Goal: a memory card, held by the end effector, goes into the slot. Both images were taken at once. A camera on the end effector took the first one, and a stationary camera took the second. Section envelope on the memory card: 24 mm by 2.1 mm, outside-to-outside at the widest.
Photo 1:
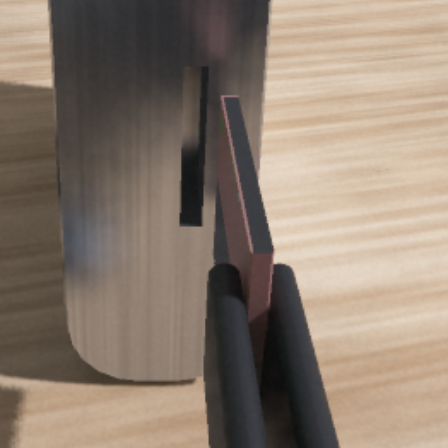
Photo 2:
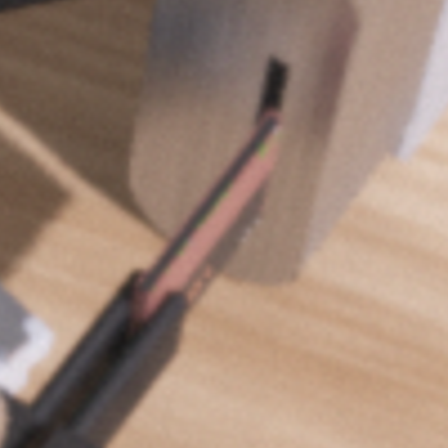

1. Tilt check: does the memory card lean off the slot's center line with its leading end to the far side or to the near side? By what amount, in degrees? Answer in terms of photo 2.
0 degrees

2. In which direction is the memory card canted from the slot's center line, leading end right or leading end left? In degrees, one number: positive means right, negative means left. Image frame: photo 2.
0

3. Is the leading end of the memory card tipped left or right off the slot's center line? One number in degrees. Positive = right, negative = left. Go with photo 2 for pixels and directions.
0

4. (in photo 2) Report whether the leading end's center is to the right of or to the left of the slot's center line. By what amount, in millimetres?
4 mm right
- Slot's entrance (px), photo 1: (193, 150)
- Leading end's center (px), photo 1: (224, 178)
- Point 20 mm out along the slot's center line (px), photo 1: (202, 236)
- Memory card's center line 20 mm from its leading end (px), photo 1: (240, 275)
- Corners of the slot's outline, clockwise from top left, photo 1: (183, 66), (208, 66), (202, 226), (179, 226)
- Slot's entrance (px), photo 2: (268, 113)
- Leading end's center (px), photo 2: (266, 163)
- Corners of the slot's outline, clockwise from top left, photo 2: (268, 53), (290, 66), (267, 170), (246, 158)
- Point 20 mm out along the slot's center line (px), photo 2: (187, 218)
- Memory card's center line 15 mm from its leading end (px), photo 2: (205, 243)
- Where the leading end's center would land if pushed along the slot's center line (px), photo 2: (292, 129)
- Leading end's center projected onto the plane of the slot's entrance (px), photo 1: (220, 153)

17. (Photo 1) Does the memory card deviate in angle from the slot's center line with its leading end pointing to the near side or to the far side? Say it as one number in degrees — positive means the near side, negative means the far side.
0
